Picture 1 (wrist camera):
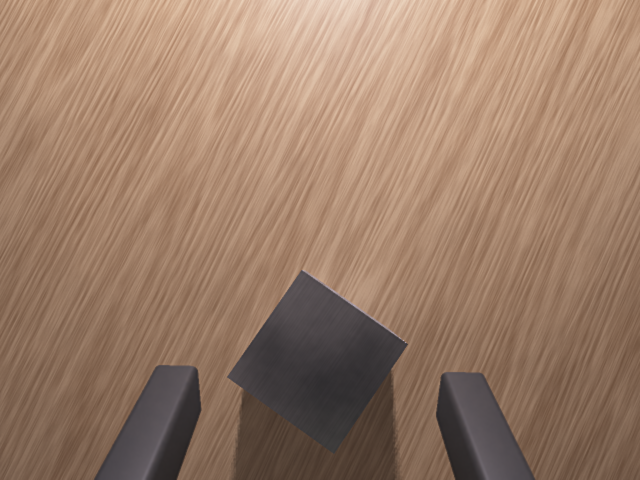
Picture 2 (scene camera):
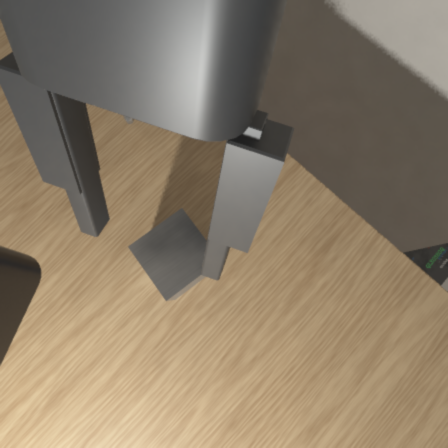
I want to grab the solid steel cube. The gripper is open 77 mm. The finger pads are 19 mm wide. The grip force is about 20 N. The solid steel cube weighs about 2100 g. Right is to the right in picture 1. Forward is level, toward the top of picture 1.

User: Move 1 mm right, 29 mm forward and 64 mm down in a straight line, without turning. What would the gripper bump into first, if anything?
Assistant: Nothing
